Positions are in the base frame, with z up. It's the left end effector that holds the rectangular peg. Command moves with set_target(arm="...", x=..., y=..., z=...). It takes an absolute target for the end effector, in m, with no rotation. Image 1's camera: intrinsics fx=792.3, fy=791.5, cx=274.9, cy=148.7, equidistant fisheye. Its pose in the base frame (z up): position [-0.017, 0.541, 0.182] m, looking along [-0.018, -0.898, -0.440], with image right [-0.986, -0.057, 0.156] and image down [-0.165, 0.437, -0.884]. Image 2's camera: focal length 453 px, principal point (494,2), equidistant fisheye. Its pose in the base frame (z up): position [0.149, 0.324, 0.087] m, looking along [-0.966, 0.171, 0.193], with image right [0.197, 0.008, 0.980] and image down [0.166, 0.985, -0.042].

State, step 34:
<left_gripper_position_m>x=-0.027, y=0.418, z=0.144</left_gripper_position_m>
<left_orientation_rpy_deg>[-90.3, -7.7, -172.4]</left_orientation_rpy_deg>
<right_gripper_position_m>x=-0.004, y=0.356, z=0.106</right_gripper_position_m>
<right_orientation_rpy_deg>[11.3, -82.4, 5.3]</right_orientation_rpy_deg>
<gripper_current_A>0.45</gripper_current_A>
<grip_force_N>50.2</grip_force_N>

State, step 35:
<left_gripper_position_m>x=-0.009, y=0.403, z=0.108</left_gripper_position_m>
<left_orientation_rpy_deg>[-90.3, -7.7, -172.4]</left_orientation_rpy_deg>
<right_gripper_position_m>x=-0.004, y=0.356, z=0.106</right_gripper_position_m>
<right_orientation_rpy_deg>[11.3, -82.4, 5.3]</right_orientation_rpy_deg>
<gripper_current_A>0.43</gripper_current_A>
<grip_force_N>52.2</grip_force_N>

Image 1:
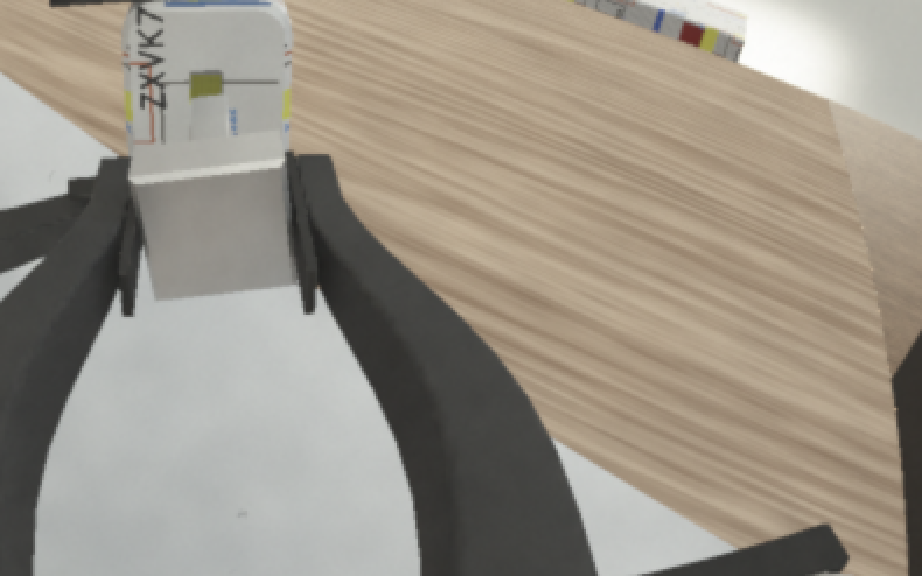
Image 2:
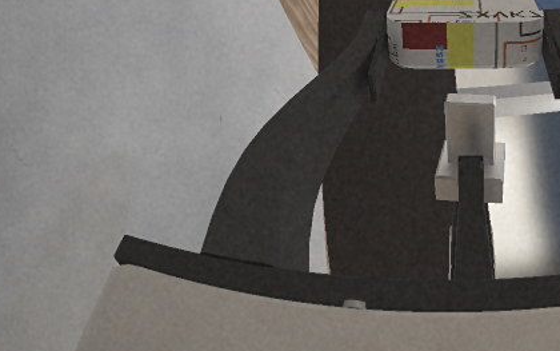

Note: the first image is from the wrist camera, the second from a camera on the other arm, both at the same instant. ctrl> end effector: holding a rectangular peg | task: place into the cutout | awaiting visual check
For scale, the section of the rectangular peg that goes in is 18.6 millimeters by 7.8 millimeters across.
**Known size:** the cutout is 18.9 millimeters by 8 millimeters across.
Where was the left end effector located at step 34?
x=-0.027, y=0.418, z=0.144
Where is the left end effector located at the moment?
x=-0.009, y=0.403, z=0.108
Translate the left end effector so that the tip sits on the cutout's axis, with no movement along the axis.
set_target(arm="left", x=-0.008, y=0.403, z=0.105)
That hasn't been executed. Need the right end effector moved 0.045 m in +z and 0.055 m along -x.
set_target(arm="right", x=-0.059, y=0.356, z=0.151)
